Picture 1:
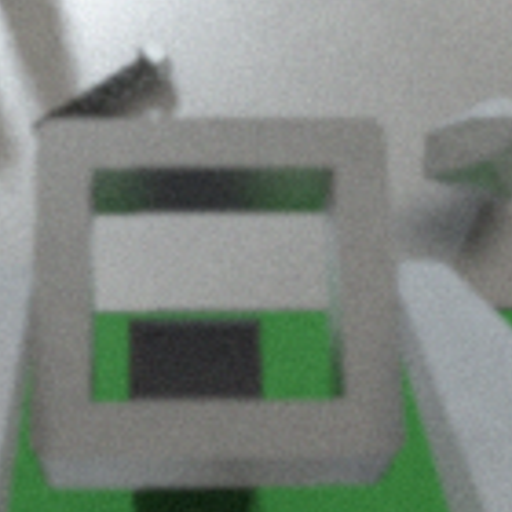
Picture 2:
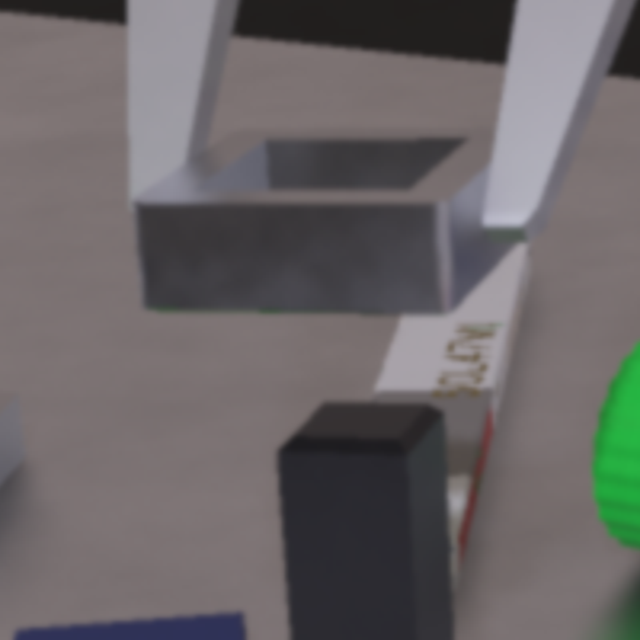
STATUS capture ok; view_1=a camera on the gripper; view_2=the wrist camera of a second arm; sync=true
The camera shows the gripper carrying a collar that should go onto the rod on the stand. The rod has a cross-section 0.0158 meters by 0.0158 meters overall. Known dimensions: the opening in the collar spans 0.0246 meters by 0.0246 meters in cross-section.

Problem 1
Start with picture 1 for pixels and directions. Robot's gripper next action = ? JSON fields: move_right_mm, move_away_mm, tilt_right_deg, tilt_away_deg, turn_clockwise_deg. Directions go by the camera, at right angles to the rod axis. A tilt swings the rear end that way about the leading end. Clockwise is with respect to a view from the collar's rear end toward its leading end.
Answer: {"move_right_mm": -1.2, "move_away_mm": -0.6, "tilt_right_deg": 0, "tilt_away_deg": 0, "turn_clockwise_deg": 0}
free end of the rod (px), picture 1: (196, 377)
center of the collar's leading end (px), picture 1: (211, 321)
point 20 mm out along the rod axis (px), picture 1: (200, 318)
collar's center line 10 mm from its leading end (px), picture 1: (214, 287)
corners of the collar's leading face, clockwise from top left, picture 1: (44, 168), (370, 167), (389, 485), (38, 488)
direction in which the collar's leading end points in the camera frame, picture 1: [0.01, 0.33, 0.94]
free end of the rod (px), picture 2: (360, 419)
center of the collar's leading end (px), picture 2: (340, 270)
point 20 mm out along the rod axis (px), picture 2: (350, 248)
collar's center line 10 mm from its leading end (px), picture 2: (335, 181)
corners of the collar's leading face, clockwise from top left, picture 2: (136, 311), (243, 230), (533, 231), (451, 316)
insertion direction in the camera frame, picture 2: [0.09, 0.89, 0.45]
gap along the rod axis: 17.7 mm
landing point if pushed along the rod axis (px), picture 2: (349, 420)
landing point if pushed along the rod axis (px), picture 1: (206, 373)
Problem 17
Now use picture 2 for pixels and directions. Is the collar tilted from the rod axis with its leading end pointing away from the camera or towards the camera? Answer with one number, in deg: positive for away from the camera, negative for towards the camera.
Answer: 0
